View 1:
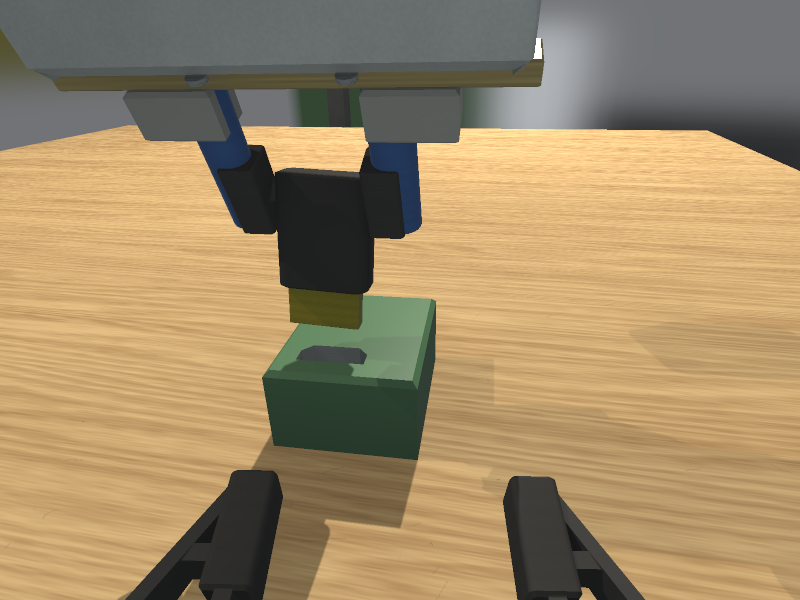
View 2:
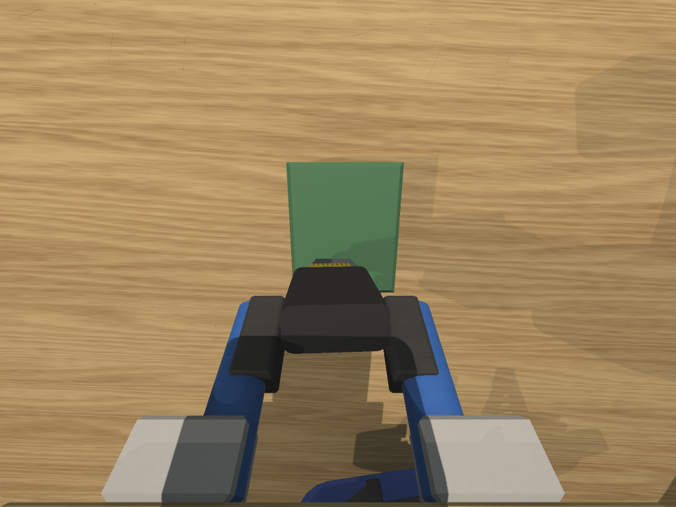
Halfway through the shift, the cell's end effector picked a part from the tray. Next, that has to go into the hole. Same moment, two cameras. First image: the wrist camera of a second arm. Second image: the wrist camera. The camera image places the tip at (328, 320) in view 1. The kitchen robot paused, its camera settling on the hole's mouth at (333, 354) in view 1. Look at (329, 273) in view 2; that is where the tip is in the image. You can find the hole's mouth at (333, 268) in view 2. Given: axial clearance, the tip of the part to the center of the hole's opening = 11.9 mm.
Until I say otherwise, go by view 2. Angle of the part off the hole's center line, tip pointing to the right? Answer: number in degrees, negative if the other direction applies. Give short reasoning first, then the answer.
Tip at (329, 273)
30 mm back along its center line: (332, 301)
If it were straight, that would be at (328, 306)
The difference has a component of 4.5 px to the right
At about 3.06 px/mm, that's 4.5 / 3.06 = 1.5 mm
Its rear end leans asin(1.5 / 30) = 3° that way, so its tip points to the left
So: -3

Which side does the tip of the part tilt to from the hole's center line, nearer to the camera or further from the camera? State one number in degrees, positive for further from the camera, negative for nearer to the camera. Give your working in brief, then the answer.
Tip at (329, 273)
30 mm back along its center line: (332, 301)
If it were straight, that would be at (328, 306)
The difference has a component of 5.5 px nearer to the camera
At about 2.75 px/mm, that's 5.5 / 2.75 = 2.0 mm
Its rear end leans asin(2.0 / 30) = 4° that way, so its tip points further from the camera
So: 4

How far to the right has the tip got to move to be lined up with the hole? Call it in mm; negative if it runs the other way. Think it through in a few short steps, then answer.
Tip at (329, 273), hole at (333, 268)
Gap along the axis ≈ 11.9 mm
Pushed straight in, it lands at (330, 264)
Its miss has a component of 2.9 px to the left
Scale that way ≈ 2.08 px/mm
Offset = 2.9 / 2.08 = 1.4 mm
So: 1.4

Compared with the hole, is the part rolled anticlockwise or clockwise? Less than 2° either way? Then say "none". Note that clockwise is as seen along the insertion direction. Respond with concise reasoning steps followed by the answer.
Across its tip, its midline runs from (303, 273) to (356, 272)
Matched to the hole, that would run from (303, 273) to (356, 272)
So it's rolled about 0°
So: none

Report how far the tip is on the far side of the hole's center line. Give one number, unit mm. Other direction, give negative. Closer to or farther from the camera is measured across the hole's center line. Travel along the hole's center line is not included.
-1.9
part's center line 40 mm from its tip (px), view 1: (326, 200)
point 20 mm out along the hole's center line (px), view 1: (328, 301)
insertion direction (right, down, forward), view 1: [0.02, 0.89, 0.45]
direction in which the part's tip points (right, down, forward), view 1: [-0.04, 0.92, 0.40]
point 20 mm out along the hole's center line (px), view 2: (332, 285)
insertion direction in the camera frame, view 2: [0.00, -0.31, 0.95]
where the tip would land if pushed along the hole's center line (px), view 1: (331, 350)
